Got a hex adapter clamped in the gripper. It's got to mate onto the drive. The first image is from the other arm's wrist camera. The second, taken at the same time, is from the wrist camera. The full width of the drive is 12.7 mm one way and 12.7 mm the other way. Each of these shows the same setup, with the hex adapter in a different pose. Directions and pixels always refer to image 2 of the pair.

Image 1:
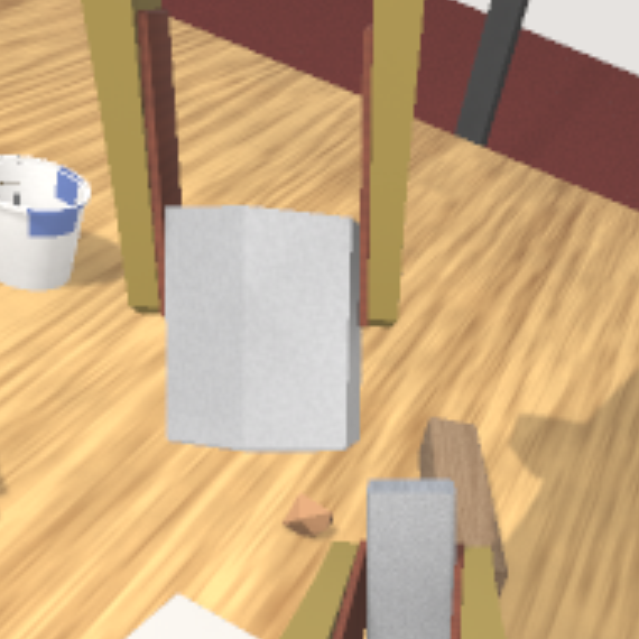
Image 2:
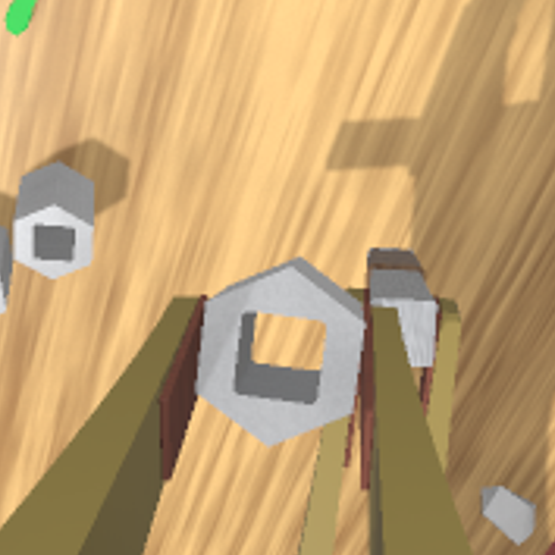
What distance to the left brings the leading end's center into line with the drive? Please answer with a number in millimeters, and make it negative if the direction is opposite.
-20.6
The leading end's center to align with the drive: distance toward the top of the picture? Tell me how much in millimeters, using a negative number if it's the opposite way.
-0.9
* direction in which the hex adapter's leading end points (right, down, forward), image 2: [0.01, -0.15, 0.99]

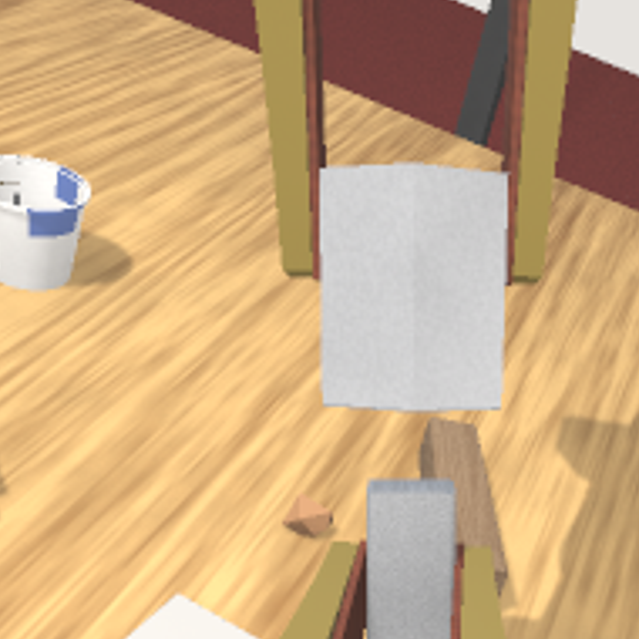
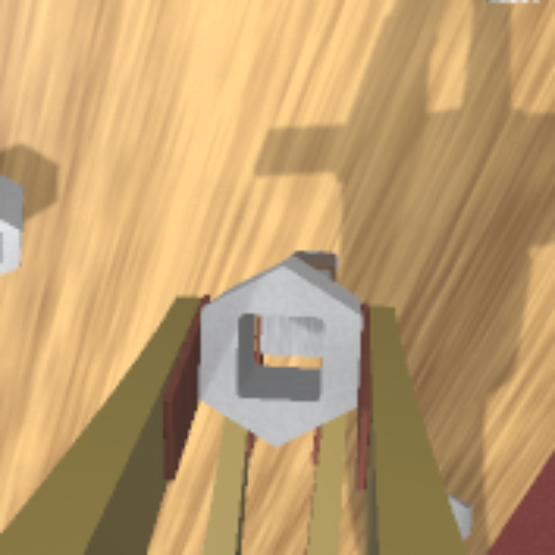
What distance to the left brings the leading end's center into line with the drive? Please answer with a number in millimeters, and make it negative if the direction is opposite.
0.0
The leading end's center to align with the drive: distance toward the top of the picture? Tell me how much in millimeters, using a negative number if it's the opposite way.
0.0
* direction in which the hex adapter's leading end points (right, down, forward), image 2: [0.01, -0.15, 0.99]

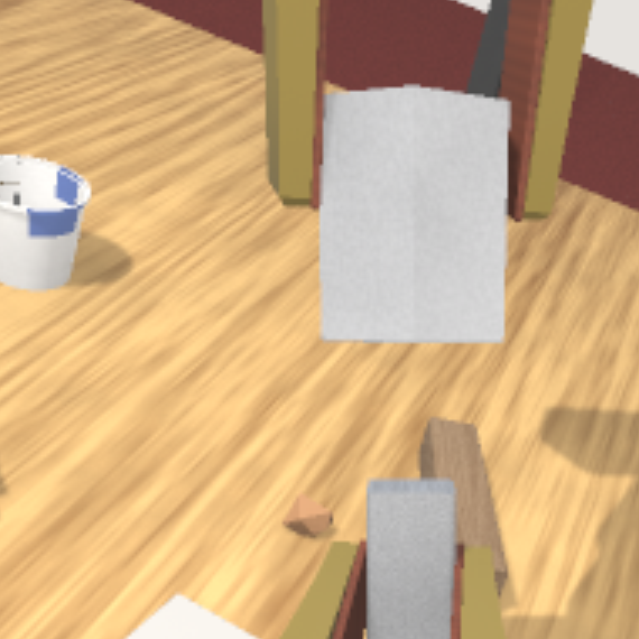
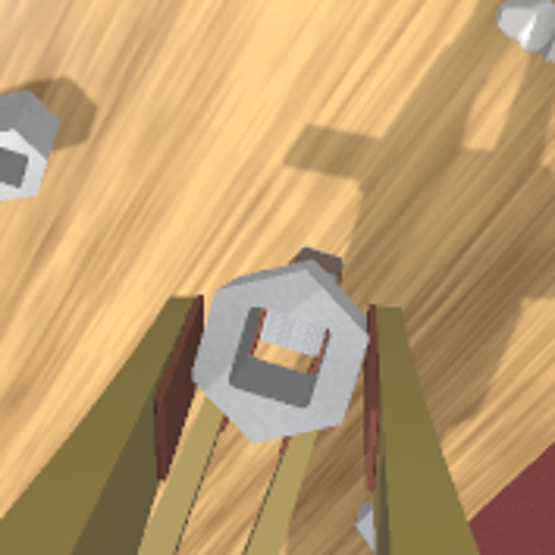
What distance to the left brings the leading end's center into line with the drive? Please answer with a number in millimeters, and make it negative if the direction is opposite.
0.0
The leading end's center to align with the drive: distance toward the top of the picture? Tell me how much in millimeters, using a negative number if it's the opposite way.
-0.1
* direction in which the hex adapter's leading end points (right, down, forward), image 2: [0.02, -0.15, 0.99]

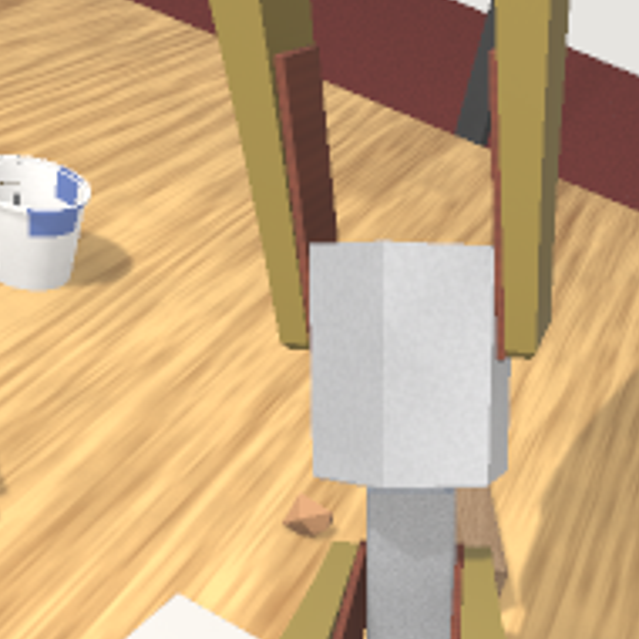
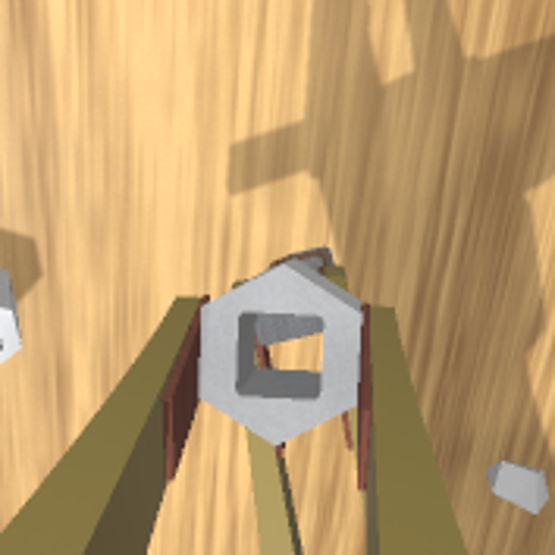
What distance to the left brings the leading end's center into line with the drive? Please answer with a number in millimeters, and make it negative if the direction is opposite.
+1.3
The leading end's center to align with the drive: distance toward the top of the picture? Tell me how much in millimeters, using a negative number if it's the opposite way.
+5.0
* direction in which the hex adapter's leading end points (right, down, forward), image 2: [0.02, -0.13, 0.99]
